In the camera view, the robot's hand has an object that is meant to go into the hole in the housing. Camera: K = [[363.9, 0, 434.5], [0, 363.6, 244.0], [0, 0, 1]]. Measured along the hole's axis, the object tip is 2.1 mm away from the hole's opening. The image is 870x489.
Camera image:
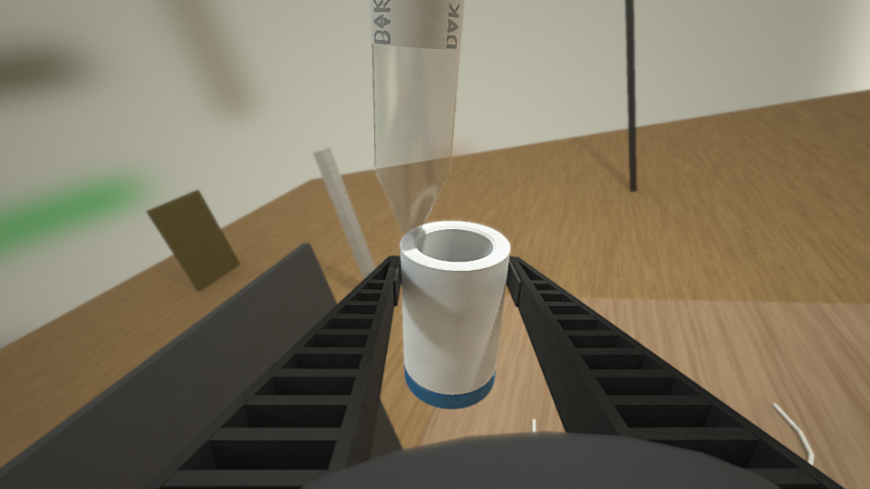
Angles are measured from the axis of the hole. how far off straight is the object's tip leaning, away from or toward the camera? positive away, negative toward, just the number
+2°
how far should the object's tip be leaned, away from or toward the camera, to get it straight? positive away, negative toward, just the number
-2°
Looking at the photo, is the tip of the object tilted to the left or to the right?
To the left.
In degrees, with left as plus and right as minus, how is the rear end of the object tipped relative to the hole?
-3°
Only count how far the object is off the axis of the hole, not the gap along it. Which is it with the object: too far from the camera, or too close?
Too far from the camera, 5.8 mm.
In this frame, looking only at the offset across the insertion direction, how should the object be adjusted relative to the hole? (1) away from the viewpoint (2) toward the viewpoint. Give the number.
2
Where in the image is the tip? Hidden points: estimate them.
x=410, y=230
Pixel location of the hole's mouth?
x=454, y=242
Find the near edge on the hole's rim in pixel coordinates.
x=457, y=260
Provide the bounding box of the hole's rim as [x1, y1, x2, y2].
[416, 226, 493, 260]
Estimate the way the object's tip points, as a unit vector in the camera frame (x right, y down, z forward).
[-0.06, 0.87, 0.48]
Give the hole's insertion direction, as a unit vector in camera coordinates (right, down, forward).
[-0.01, 0.89, 0.45]
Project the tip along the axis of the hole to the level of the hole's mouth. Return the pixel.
x=411, y=235
